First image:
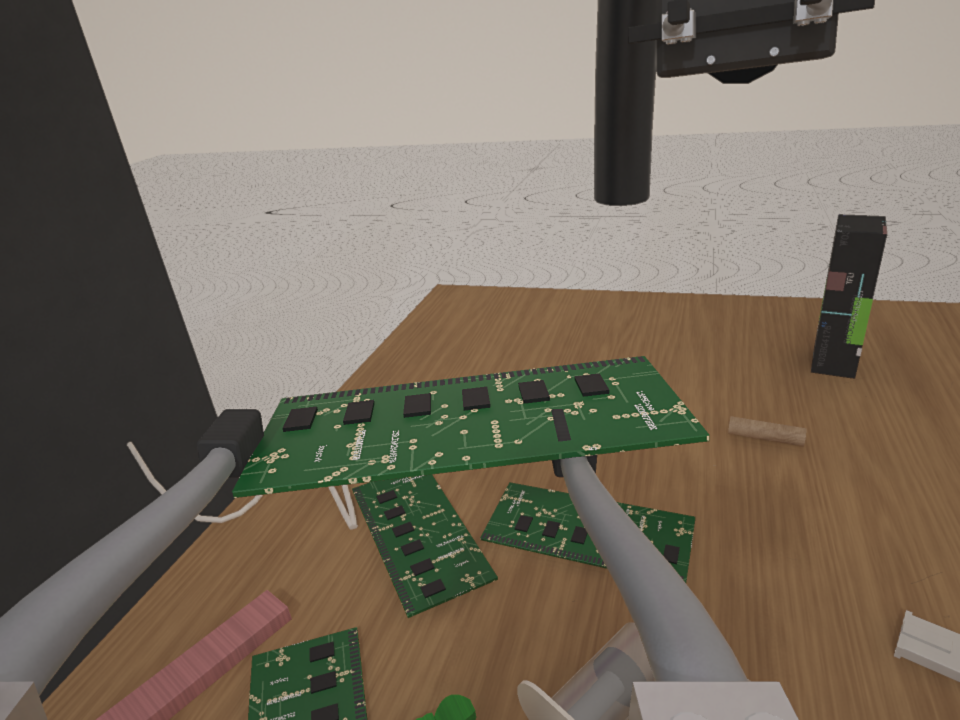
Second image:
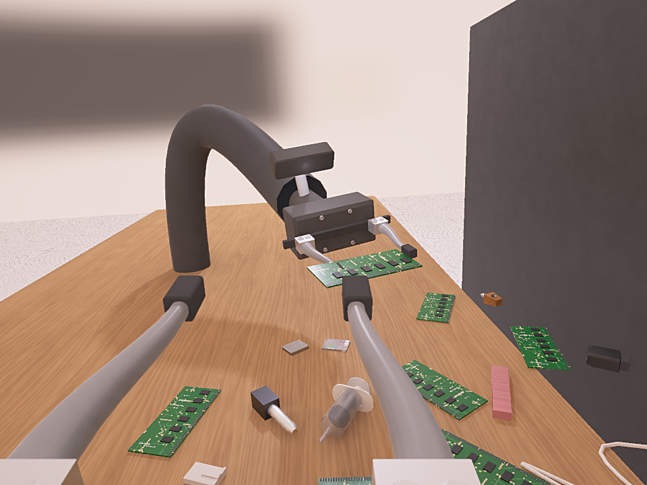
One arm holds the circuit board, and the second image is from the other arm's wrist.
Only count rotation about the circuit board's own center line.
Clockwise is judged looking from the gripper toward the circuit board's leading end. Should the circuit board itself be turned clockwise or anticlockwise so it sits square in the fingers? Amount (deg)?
clockwise, 6°

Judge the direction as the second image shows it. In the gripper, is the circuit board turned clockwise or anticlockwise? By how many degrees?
clockwise, 6°

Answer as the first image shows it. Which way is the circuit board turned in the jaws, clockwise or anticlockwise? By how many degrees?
anticlockwise, 6°

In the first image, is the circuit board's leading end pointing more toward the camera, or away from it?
away
